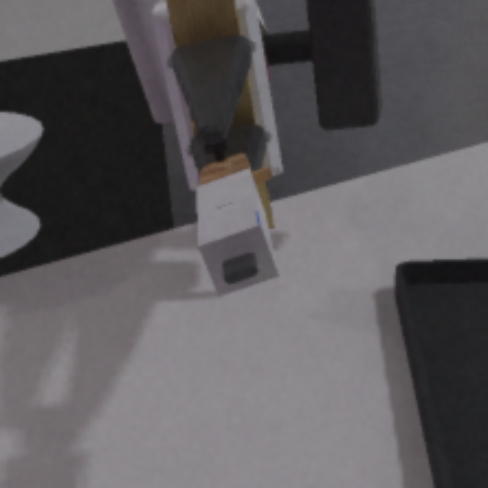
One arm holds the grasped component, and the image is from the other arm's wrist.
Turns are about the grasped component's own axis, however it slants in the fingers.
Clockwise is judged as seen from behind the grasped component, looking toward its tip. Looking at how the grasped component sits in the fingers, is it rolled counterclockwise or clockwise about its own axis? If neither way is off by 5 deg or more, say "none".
clockwise

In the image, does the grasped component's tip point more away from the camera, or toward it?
toward

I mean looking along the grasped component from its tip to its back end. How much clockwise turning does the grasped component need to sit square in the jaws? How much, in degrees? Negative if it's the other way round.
+9
